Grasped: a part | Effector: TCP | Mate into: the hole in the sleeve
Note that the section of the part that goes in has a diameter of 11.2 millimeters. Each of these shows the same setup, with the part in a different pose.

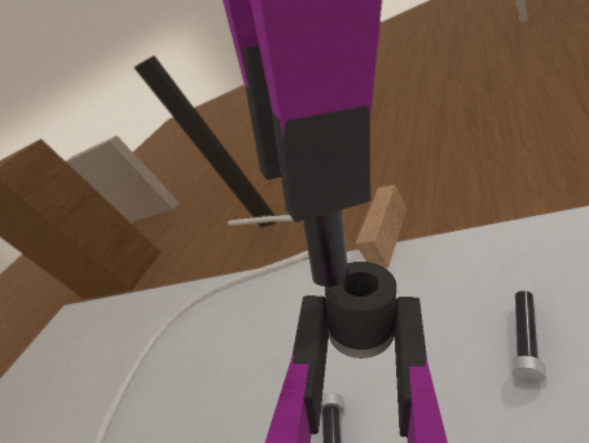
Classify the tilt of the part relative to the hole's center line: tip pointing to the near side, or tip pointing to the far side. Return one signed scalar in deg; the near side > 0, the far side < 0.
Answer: 8

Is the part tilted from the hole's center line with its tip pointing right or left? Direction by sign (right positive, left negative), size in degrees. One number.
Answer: 3

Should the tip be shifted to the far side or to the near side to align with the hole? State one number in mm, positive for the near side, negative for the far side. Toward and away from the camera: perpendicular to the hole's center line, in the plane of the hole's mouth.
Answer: -4
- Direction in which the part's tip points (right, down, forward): [0.09, 0.90, 0.43]

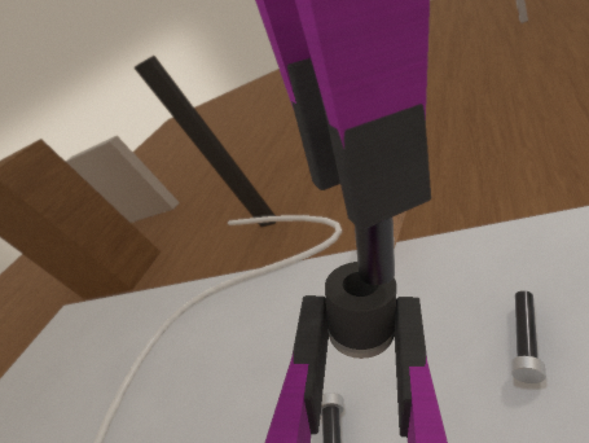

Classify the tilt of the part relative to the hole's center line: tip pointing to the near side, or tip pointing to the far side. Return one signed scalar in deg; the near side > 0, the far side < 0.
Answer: 5

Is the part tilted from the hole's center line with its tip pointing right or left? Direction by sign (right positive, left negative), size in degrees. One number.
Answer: 3

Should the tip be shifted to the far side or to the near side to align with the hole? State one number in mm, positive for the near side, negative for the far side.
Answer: -2
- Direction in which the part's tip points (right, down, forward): [0.08, 0.88, 0.47]

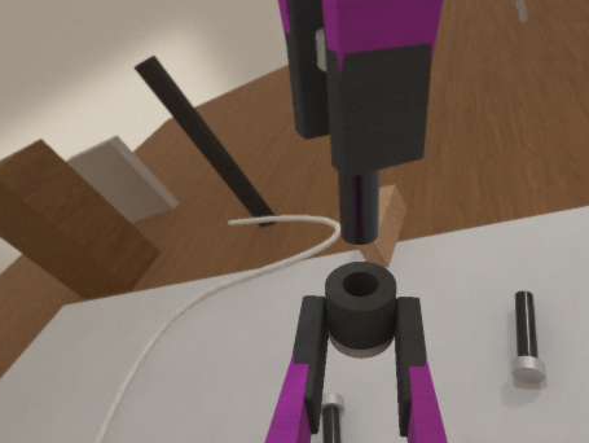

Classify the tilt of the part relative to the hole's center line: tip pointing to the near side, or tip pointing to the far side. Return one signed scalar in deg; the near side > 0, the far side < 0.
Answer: 0

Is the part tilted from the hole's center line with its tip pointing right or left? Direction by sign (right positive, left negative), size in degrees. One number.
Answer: 0

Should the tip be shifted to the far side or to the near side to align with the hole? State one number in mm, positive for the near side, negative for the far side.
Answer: 0
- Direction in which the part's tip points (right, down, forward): [0.02, 0.84, 0.55]

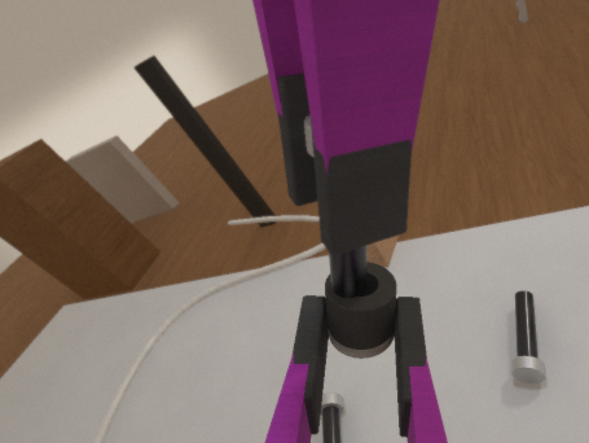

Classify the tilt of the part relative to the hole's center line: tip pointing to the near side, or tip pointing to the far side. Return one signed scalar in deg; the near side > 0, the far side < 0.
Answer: -2

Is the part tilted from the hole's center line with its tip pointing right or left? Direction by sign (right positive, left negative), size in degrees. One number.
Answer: 0

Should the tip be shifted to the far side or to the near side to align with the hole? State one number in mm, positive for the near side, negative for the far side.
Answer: -2
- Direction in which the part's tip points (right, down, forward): [0.03, 0.82, 0.57]

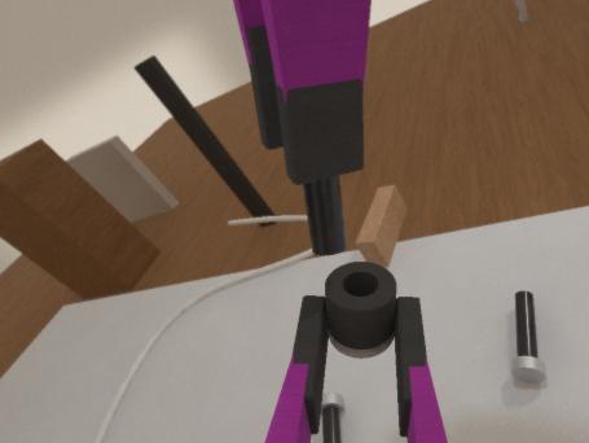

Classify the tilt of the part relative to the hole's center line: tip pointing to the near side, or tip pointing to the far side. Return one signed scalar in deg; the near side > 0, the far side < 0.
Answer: 16

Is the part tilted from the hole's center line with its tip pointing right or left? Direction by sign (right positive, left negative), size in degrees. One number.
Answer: 4

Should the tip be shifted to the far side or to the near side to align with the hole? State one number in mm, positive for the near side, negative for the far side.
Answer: 6
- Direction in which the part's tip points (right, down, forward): [0.10, 0.95, 0.30]

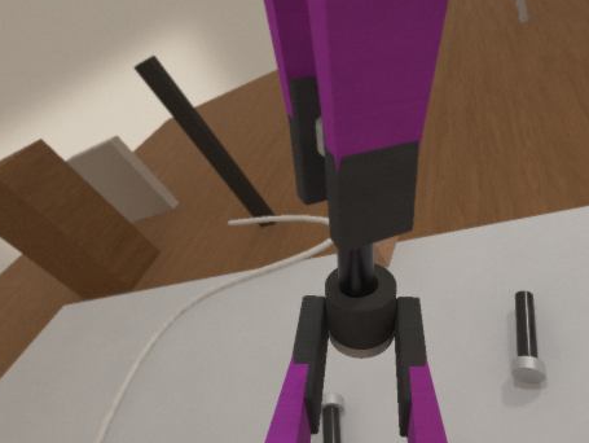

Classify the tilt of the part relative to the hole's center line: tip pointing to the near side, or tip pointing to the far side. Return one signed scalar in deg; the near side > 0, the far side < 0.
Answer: 0

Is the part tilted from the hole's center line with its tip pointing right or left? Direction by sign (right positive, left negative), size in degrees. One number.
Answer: 0

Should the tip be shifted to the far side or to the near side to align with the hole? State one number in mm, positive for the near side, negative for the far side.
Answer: -1
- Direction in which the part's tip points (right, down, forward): [0.02, 0.84, 0.55]

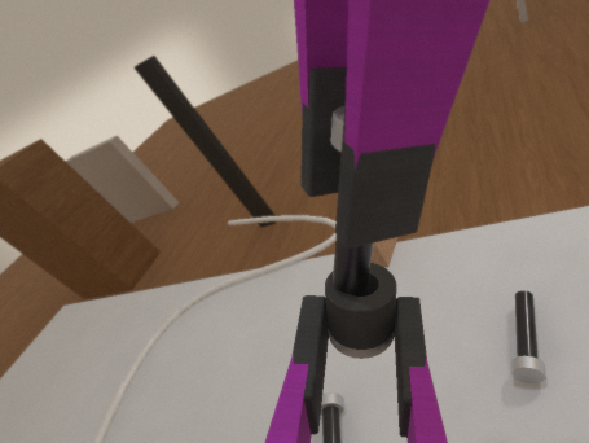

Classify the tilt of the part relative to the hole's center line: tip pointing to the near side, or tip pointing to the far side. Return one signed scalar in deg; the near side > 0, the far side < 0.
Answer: -1

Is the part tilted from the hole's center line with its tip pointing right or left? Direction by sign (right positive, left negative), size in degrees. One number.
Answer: -6

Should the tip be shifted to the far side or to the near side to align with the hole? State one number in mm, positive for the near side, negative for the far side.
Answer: 0
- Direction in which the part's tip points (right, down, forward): [-0.09, 0.83, 0.56]
